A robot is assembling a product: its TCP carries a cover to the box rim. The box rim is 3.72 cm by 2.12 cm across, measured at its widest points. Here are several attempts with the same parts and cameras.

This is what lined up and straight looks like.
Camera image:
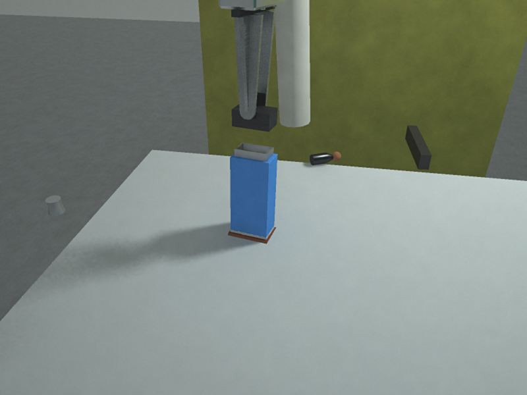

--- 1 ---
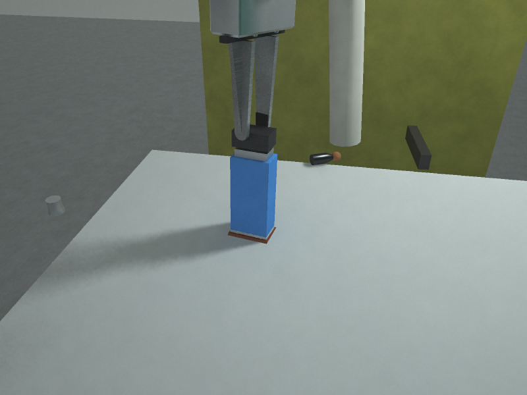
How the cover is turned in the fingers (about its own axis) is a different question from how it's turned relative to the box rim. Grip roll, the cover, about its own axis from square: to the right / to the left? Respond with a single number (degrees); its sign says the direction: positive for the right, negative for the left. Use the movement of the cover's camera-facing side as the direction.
+16
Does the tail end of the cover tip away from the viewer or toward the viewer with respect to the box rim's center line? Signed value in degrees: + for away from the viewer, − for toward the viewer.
0
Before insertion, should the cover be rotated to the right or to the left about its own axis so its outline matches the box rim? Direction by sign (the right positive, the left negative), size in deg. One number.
0
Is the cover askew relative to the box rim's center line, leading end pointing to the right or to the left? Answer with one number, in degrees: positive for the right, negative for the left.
0
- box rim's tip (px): (254, 148)

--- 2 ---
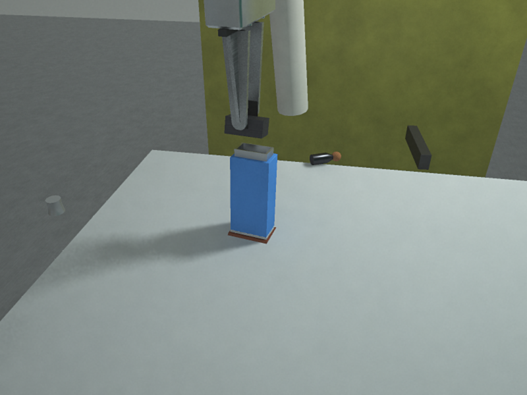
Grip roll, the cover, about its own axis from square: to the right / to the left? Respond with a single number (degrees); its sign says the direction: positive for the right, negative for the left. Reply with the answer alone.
+5
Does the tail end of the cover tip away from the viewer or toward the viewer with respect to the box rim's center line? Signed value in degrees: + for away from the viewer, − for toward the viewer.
+10
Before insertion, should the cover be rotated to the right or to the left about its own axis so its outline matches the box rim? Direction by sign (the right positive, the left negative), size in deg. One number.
-5
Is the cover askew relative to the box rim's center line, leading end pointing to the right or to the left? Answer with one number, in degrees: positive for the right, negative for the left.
-4
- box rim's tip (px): (254, 148)

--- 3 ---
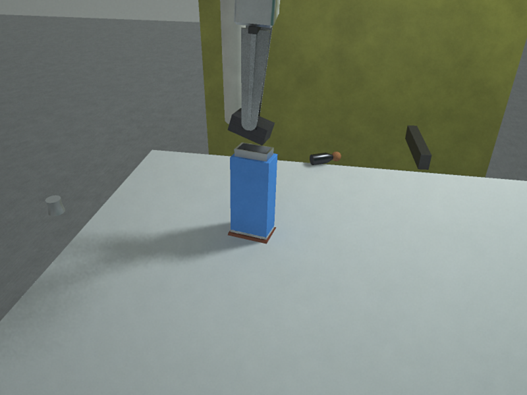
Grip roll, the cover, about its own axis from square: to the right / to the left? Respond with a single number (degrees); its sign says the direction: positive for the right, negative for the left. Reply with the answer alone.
-14
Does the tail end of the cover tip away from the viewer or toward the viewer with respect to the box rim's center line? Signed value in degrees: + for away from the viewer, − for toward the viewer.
-6
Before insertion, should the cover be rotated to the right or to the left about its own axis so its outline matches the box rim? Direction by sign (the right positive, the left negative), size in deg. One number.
-1
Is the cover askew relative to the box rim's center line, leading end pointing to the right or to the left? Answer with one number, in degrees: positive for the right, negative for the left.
-15
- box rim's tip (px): (254, 148)
